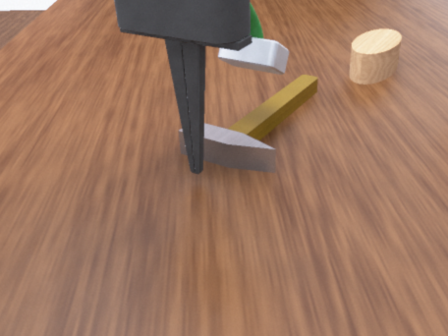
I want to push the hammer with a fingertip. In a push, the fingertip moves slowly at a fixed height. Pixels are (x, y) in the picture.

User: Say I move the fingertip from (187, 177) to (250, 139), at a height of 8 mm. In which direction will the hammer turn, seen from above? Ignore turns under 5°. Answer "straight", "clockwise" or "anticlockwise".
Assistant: anticlockwise
